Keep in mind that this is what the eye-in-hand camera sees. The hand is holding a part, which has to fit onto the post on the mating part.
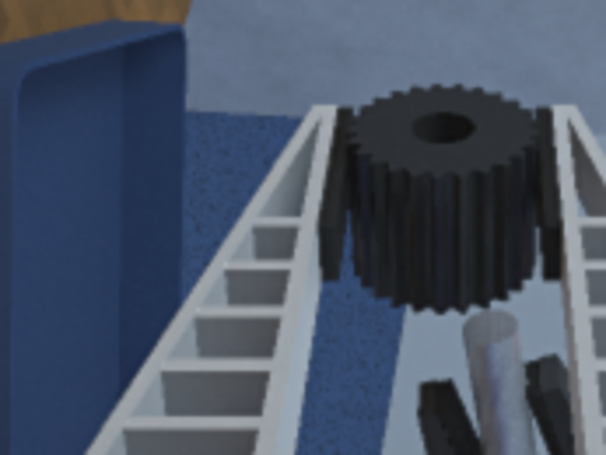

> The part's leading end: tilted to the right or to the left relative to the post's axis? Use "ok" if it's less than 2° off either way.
left

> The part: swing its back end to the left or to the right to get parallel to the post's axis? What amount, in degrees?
left, 7.5°

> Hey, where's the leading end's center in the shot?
(444, 260)

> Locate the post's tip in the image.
(489, 326)

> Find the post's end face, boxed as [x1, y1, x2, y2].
[462, 309, 517, 344]

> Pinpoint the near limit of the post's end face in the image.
(493, 343)

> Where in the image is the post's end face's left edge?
(462, 331)

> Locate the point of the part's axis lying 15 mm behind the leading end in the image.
(443, 158)

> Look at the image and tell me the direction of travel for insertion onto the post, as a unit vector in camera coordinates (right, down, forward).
[0.13, 0.89, 0.43]

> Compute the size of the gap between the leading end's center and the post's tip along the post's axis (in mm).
11 mm

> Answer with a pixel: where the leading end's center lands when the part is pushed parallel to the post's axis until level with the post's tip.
(456, 330)
